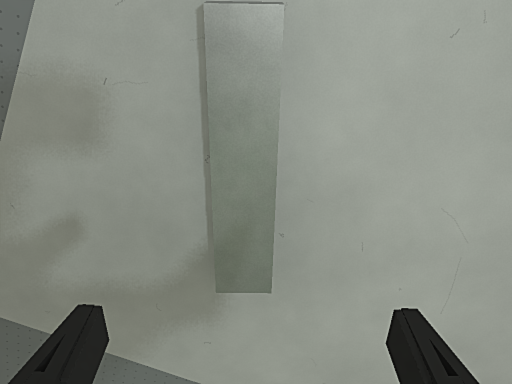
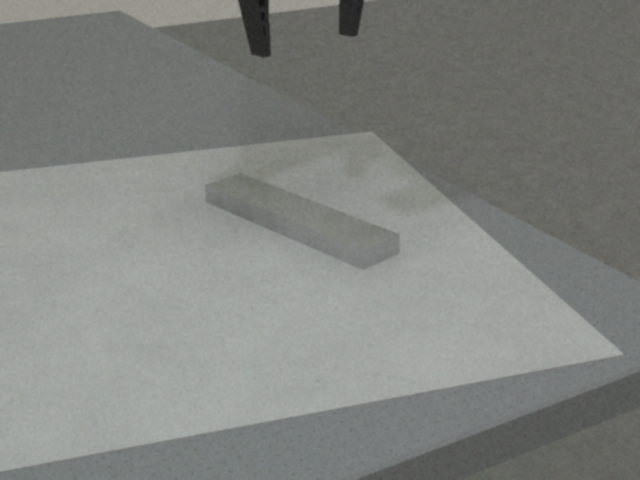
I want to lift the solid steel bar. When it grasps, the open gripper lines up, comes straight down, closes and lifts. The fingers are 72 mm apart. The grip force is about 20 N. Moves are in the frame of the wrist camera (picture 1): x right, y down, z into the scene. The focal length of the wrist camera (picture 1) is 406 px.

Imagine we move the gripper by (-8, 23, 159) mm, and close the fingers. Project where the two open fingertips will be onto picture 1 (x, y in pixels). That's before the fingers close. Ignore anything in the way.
(185, 278) and (296, 280)

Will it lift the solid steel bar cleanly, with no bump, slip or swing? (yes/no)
no
